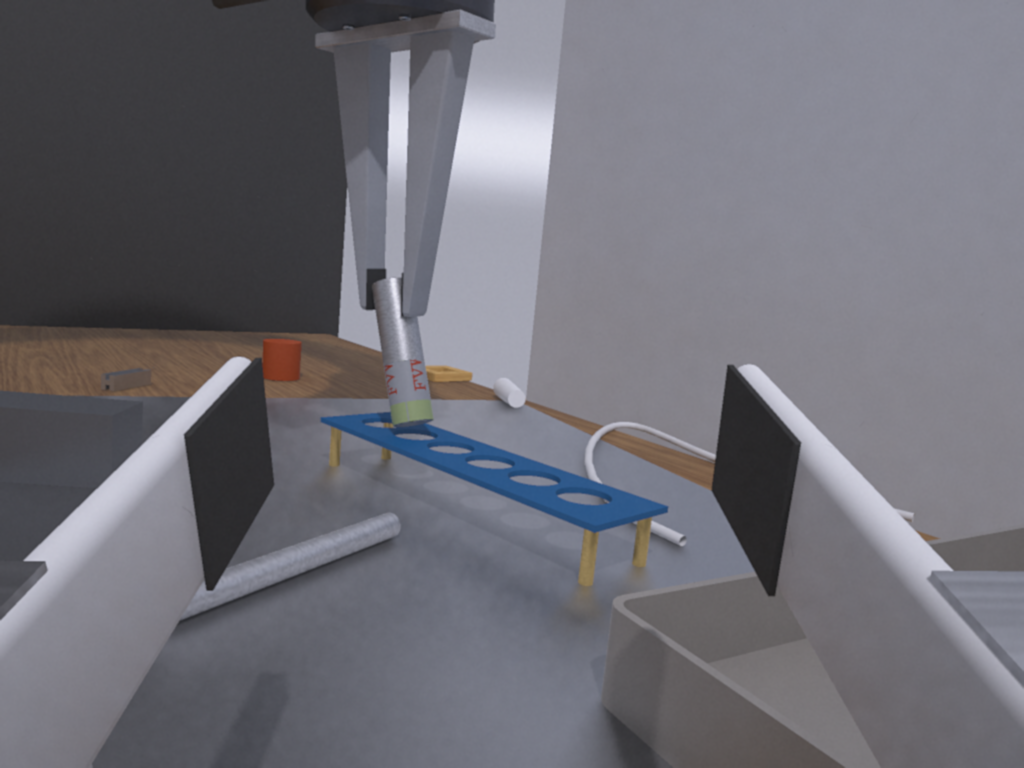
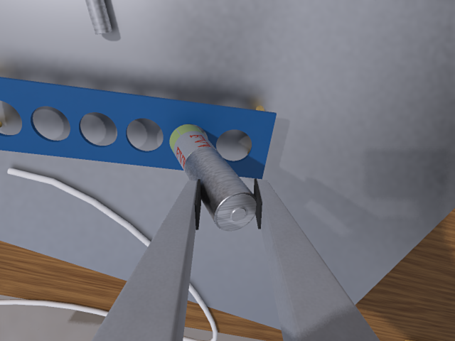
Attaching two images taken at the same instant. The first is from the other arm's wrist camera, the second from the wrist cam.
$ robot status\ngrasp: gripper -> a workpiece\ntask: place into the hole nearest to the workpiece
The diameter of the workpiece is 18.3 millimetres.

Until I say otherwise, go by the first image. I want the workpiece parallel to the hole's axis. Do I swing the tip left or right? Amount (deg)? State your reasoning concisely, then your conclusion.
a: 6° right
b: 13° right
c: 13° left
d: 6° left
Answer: Tip at (413, 423)
50 mm back along its center line: (396, 315)
If it were straight, that would be at (422, 311)
The difference has a component of 25.7 px left
At about 2.28 px/mm, that's 25.7 / 2.28 = 11.3 mm
Its tail end leans asin(11.3 / 50) = 13° that way, so its tip points right
Final answer: c
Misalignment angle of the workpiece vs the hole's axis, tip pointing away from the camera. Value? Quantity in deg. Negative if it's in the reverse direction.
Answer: -19
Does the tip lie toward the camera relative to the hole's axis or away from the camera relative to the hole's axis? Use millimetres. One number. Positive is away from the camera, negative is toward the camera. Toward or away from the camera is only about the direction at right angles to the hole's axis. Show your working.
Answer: The first image: tip at (413, 423), hole at (415, 434)
The second image: tip at (186, 139), hole at (189, 141)
Let g be the gap along the axis, d the offset away from the first image's camera, and s the offset to the right in the first image
s ≈ -1.2 mm
In the first image it looks 4.6 mm out along the axis: 0.97 g + 0.23 d = 4.6
In the second image it looks -2.1 mm across the axis (right is positive): 0.85 d - 0.53 s = -2.1
Solving: g = 5.5 mm, d = -3.2 mm
Final answer: -3.2
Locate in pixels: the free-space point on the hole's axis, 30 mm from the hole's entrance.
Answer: (420, 368)
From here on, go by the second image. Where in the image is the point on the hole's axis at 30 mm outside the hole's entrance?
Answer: (184, 166)
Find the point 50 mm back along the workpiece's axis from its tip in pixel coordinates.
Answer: (221, 191)
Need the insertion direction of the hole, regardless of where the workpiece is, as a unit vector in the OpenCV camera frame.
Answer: [-0.02, -0.48, 0.88]
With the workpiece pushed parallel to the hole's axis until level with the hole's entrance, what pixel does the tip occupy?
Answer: (187, 136)
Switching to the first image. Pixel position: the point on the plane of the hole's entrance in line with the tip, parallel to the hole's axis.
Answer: (412, 435)
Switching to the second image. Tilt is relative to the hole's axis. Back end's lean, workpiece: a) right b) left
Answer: a
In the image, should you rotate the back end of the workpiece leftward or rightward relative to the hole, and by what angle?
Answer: Leftward, 22°
